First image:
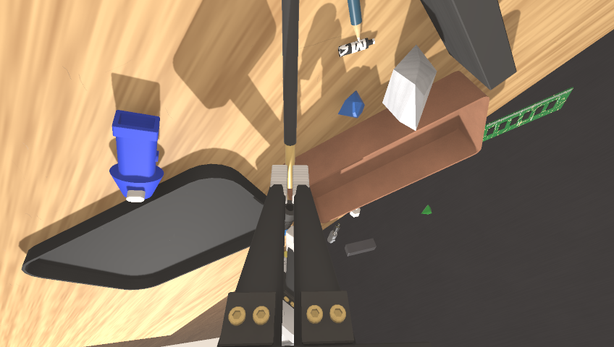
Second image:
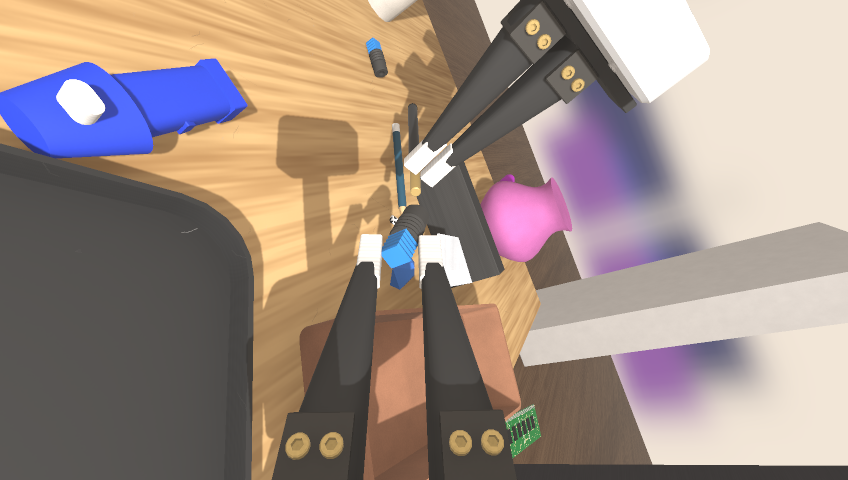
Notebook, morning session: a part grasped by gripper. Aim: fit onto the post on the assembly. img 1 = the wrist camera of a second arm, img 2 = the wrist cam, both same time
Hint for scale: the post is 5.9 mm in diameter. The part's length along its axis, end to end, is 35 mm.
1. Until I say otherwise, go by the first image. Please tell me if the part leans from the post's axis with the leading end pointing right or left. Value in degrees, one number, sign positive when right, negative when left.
16
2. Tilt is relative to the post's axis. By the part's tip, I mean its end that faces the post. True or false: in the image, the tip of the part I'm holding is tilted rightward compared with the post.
True
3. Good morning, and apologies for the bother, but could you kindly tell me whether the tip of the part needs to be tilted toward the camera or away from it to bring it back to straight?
Away
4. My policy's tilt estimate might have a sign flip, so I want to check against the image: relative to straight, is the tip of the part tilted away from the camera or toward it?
The tip is tilted toward the camera.
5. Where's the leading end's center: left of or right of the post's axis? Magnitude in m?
0.0000 m
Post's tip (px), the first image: x=290, y=186
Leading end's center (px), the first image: x=290, y=207
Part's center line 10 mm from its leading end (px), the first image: x=286, y=214
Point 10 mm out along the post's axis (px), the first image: x=290, y=196
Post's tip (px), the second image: x=415, y=192
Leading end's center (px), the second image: x=416, y=215
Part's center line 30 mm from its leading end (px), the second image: x=397, y=250
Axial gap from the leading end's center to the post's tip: 0.0210 m
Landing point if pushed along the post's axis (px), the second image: x=415, y=192
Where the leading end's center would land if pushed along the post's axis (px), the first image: x=290, y=186
